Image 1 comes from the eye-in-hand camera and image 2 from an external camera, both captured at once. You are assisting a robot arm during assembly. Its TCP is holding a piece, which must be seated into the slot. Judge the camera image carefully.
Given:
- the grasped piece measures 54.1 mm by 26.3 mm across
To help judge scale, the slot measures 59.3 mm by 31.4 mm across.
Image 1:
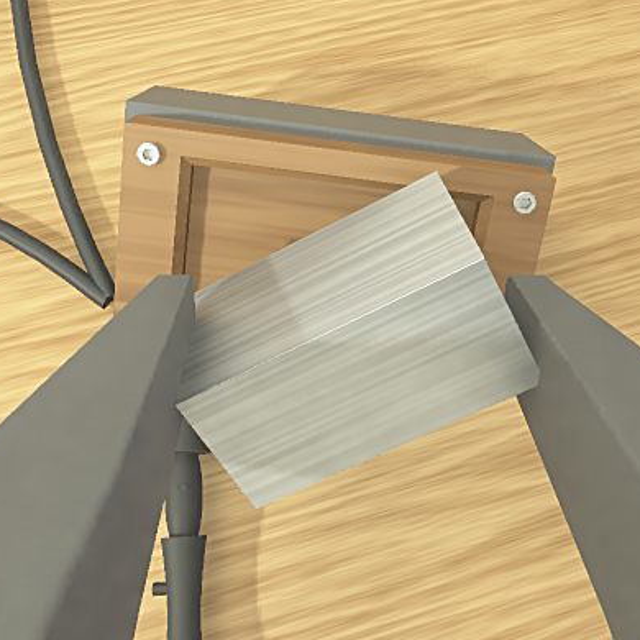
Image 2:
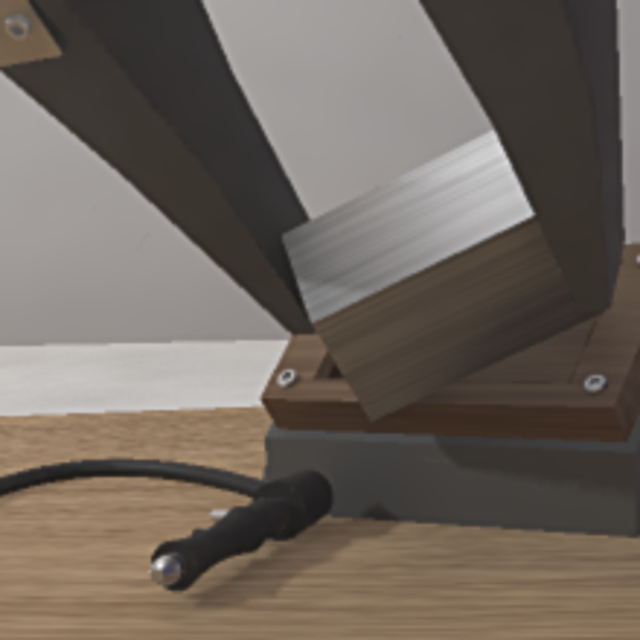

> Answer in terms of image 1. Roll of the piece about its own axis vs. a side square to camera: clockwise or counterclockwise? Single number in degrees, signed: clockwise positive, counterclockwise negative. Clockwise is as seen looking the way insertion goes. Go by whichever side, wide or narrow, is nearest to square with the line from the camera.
-19
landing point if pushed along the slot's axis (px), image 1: [341, 278]
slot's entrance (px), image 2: [463, 321]
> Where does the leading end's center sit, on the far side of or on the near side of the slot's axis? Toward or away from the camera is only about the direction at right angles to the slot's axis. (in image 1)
far side
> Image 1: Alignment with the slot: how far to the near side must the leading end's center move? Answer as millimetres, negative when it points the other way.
4.5
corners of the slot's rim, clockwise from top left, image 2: [374, 272], [611, 267], [564, 376], [323, 373]
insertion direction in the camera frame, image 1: [0.02, -0.29, 0.96]
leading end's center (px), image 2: [468, 324]
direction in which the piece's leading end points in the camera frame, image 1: [-0.04, -0.43, 0.90]
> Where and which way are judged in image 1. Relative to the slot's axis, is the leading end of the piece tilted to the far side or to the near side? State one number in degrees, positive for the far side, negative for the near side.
-8
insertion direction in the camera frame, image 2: [0.42, 0.57, 0.71]
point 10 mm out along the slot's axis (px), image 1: [326, 276]
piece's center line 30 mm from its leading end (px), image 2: [425, 236]
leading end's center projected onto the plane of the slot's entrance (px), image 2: [473, 334]
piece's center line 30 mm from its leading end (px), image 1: [357, 372]
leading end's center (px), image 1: [342, 284]
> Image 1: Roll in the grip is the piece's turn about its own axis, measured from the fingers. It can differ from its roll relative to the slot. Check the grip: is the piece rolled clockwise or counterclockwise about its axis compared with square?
counterclockwise
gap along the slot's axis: 3.1 mm
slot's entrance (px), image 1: [326, 258]
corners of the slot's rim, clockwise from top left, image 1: [189, 166], [482, 204], [453, 345], [177, 310]
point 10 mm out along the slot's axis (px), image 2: [448, 289]
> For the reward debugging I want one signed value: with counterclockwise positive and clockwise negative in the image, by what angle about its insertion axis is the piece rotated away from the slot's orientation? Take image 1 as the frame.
36°
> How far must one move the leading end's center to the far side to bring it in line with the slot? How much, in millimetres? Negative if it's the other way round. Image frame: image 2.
5.4
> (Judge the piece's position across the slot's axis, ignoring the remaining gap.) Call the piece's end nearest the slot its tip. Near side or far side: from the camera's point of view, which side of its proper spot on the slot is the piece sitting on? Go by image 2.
Near side
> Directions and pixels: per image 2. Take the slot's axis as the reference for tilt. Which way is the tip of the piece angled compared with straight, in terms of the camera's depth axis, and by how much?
Away from the camera, 9°
